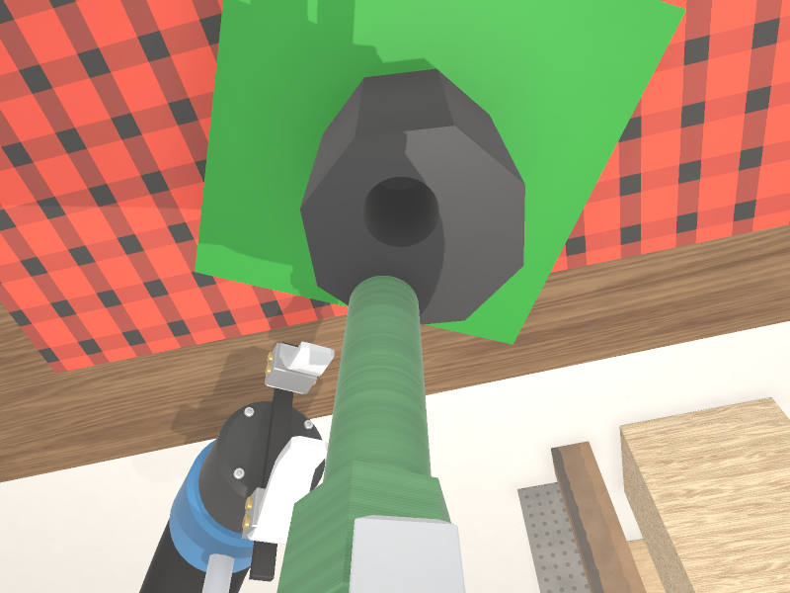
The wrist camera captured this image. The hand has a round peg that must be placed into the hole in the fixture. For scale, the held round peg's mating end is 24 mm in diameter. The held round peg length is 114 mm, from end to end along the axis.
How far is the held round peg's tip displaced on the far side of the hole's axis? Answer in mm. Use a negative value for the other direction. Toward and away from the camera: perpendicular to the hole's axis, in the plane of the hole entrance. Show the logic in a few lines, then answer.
Tip at [383, 306], hole at [400, 213]
Gap along the axis ≈ 3.4 mm
Pushed straight in, it lands at [383, 301]
Its miss has a component of 87.6 px away from the camera
Scale that way ≈ 2.61 px/mm
Offset = 87.6 / 2.61 = 33.6 mm
Answer: 33.6
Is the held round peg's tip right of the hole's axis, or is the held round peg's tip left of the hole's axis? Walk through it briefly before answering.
Tip at [383, 306], hole at [400, 213]
Gap along the axis ≈ 3.4 mm
Pushed straight in, it lands at [383, 301]
Its miss has a component of 17.9 px left
Scale that way ≈ 3.01 px/mm
Offset = 17.9 / 3.01 = 5.9 mm
Answer: Left
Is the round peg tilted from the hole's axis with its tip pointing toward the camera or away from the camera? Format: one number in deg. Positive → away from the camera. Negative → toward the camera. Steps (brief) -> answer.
If it were straight, the round peg would be seen about 35° from end-on
It's seen about 30° from end-on
Its rear end leans 35 - 30 = 5° toward the camera, so its tip points away from the camera
Answer: 5
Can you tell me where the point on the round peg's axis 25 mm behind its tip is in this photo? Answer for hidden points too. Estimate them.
[382, 347]
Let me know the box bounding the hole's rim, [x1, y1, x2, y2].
[362, 176, 439, 246]
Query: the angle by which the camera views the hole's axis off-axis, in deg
26 deg
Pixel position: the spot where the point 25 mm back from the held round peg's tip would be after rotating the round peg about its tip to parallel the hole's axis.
[383, 353]
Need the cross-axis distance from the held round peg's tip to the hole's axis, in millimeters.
34.1 mm
